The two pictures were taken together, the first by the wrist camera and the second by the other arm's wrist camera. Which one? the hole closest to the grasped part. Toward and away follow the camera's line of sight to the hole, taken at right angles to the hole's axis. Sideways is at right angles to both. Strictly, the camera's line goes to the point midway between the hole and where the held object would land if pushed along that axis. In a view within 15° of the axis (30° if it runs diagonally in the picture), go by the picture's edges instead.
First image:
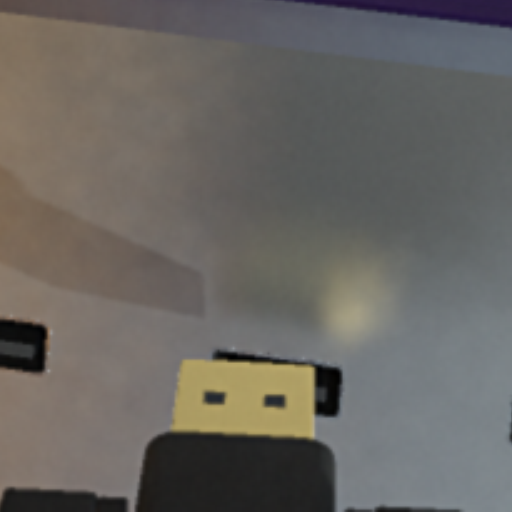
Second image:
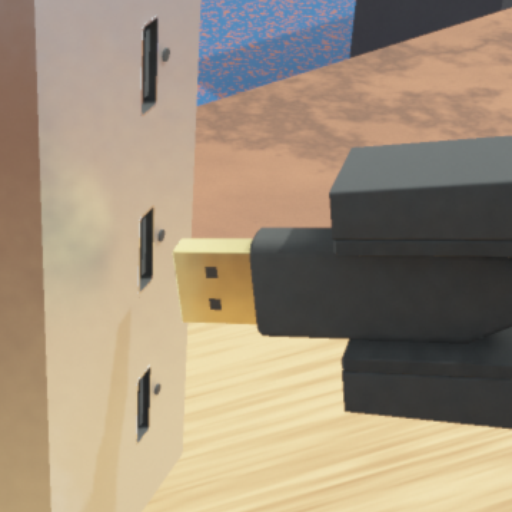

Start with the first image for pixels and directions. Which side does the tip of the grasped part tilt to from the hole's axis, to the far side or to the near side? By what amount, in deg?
Near side, 3°

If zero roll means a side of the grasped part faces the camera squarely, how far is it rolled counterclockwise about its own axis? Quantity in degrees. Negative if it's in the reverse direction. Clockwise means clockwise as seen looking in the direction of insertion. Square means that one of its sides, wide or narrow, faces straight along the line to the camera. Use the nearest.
0

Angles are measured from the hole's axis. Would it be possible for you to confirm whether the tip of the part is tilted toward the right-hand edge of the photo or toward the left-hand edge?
It is tilted toward the left-hand edge.

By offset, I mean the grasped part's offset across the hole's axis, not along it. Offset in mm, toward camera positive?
3.3 mm

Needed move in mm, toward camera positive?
-3.3 mm

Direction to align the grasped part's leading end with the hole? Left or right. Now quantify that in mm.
Right, 2.6 mm

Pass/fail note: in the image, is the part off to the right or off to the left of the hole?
Off to the left
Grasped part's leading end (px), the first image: (245, 382)
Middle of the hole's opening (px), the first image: (275, 383)
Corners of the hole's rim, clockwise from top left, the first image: (212, 348), (343, 367), (338, 418), (208, 399)
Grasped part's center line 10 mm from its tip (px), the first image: (240, 453)
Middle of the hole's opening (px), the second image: (146, 250)
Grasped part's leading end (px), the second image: (181, 280)
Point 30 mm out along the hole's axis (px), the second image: (335, 290)
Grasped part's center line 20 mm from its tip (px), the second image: (313, 283)
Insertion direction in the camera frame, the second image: [-0.89, -0.24, 0.39]
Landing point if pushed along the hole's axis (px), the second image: (135, 270)
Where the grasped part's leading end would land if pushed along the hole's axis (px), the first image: (261, 343)

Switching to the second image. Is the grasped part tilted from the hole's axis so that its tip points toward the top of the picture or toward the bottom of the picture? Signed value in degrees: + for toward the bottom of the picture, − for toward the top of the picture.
11

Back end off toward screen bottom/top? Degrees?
Toward screen top, 11°
